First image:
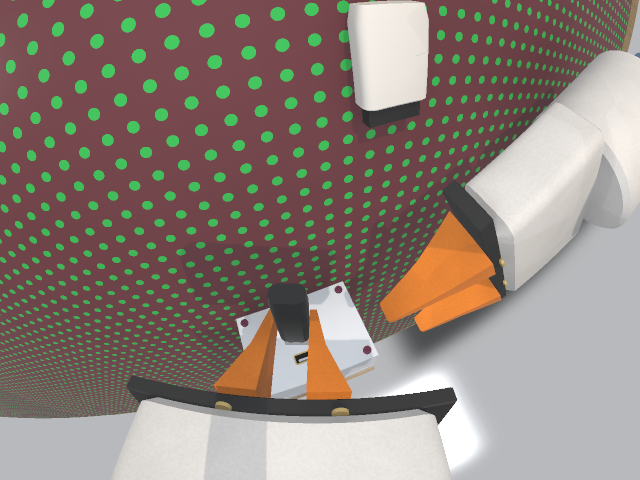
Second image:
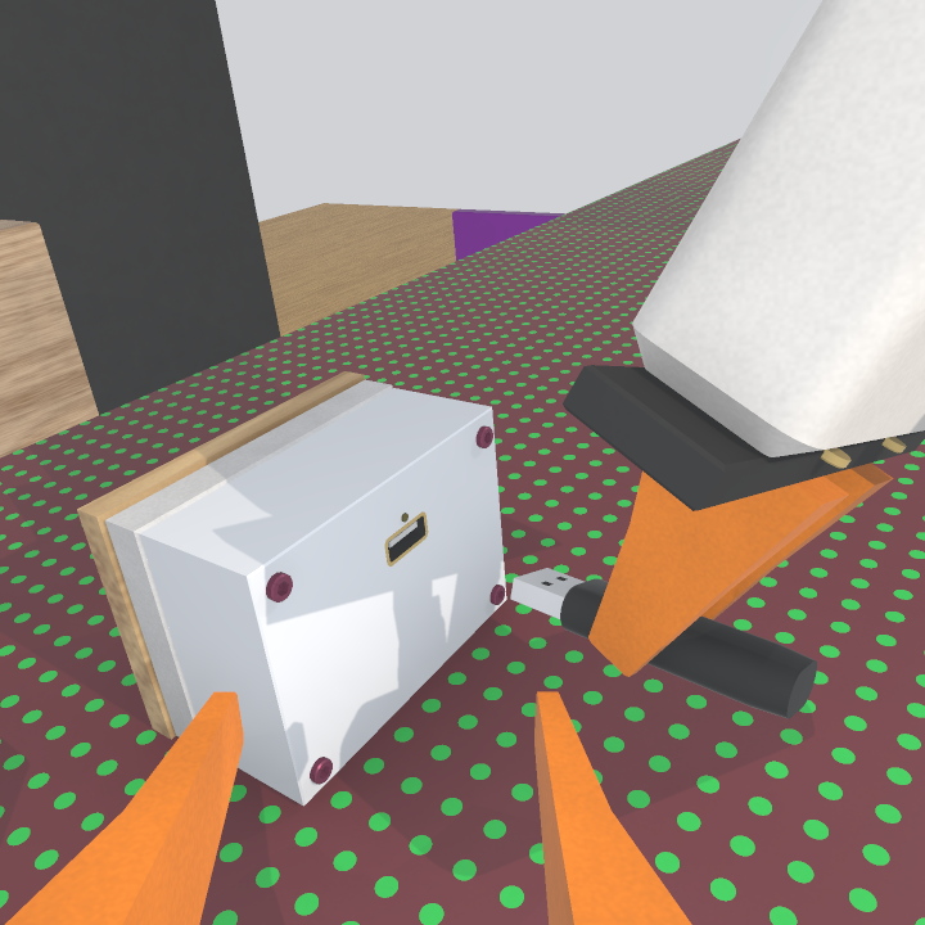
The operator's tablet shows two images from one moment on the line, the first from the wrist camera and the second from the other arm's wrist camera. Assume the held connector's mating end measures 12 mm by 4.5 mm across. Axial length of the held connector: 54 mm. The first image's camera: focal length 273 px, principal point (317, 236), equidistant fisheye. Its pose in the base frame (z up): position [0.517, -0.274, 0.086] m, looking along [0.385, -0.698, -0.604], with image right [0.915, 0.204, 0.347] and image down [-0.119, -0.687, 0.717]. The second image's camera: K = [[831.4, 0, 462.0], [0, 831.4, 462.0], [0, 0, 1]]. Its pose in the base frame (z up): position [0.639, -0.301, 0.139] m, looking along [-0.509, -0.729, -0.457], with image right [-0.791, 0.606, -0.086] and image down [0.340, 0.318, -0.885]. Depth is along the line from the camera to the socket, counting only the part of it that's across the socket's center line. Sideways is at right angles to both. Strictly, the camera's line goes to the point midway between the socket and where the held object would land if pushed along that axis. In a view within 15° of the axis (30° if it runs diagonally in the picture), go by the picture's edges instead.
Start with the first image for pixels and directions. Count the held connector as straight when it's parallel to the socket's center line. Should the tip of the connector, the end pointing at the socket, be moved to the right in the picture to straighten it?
Yes
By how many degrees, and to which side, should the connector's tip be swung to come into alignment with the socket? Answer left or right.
5 degrees, right
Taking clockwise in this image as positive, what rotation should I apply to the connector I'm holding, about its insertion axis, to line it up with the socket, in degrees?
-20°
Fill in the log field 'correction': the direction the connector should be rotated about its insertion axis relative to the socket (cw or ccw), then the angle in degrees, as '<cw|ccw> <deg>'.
ccw 20
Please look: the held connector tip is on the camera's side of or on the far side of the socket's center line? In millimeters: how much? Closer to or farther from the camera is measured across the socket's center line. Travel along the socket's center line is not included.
Far side, 1.4 mm
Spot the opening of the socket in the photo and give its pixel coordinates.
(305, 356)
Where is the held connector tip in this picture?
(297, 341)
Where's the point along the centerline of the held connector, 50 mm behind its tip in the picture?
(287, 298)
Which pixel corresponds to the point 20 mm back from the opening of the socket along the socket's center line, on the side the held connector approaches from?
(300, 348)
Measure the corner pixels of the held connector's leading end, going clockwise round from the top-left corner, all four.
(285, 336), (308, 337), (308, 345), (285, 344)
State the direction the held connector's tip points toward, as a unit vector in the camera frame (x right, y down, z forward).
[0.00, 0.64, 0.77]
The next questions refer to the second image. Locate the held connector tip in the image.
(528, 582)
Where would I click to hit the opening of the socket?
(407, 538)
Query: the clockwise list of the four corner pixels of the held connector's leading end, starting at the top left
(512, 577), (547, 567), (543, 587), (509, 599)
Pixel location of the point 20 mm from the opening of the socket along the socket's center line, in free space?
(483, 562)
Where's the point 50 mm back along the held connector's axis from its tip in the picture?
(778, 680)
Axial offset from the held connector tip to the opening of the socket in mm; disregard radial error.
30.6 mm
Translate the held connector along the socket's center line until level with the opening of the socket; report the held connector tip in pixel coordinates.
(407, 544)
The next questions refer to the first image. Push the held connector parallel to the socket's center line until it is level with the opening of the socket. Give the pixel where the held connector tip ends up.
(304, 354)
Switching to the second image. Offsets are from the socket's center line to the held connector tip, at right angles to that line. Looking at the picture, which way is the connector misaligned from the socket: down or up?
Down
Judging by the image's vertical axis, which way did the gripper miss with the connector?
Down
